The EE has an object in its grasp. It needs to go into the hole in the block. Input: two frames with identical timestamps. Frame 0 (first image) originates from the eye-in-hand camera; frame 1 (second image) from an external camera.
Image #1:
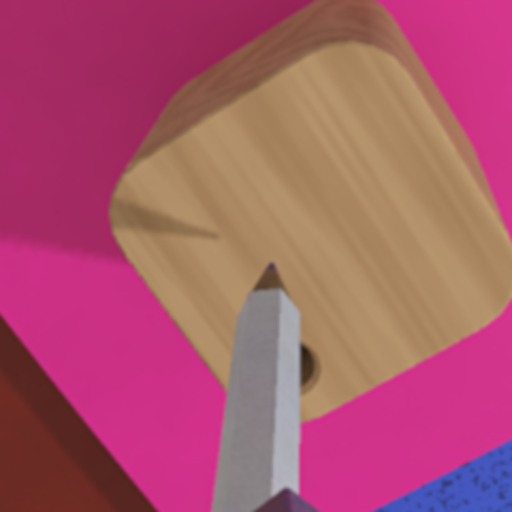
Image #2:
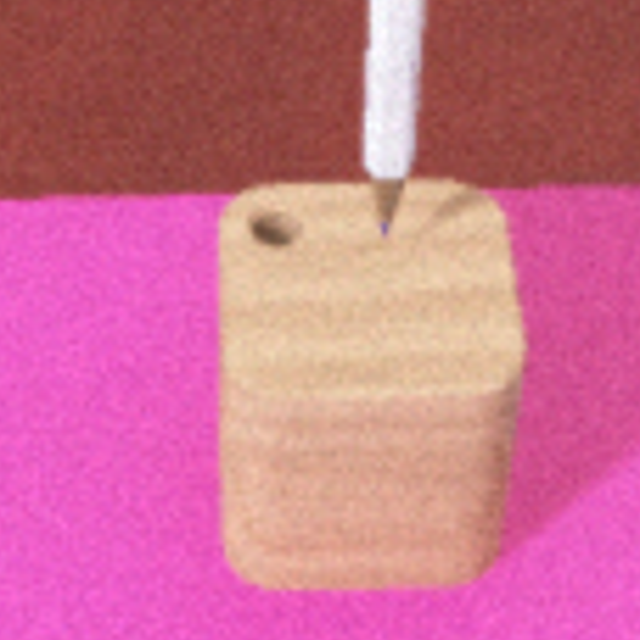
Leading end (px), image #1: x=271, y=264
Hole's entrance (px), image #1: x=286, y=368
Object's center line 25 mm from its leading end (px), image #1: x=267, y=331
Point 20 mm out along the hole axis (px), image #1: x=279, y=427
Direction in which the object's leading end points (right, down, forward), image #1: [0.03, -0.37, 0.93]
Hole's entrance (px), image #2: x=277, y=225
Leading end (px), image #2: x=384, y=235
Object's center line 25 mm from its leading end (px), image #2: x=389, y=141
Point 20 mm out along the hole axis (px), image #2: x=279, y=148
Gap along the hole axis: 6.7 mm
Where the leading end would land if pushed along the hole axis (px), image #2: x=382, y=260
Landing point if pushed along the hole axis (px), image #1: x=274, y=249
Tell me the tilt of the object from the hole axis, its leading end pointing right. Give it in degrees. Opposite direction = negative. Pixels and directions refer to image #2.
0.7
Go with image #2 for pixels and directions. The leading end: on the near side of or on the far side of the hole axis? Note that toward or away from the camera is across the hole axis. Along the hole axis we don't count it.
Near side
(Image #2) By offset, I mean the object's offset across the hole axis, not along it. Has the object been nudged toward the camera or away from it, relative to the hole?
Toward it
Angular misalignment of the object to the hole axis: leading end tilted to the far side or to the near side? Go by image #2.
Far side
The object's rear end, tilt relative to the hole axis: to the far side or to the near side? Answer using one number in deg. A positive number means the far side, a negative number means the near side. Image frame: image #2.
-2.1
